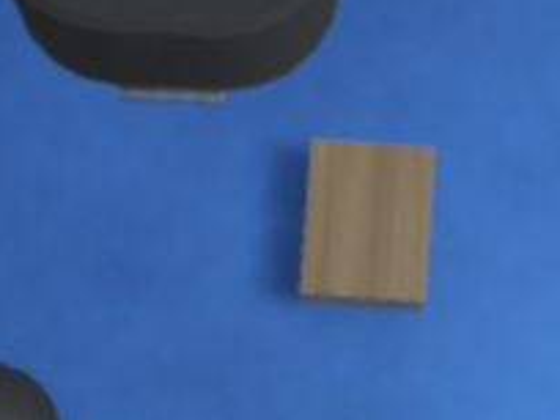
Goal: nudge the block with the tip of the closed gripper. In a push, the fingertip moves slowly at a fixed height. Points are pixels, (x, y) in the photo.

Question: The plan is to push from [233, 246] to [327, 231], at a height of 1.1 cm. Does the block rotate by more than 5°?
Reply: No.
